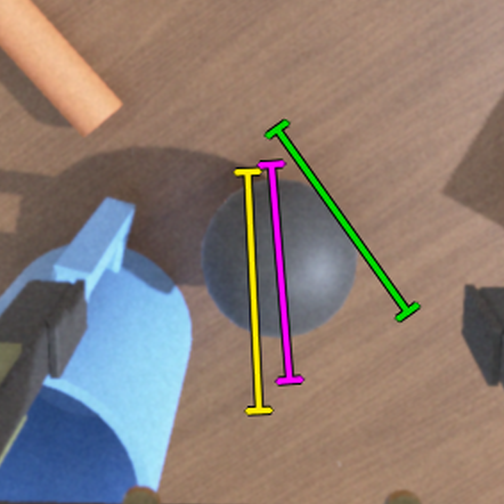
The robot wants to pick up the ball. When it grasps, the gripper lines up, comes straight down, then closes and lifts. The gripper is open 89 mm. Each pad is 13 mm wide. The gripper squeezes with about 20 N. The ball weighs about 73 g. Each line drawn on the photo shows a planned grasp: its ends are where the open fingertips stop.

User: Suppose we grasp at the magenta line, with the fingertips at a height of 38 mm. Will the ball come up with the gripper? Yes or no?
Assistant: Yes
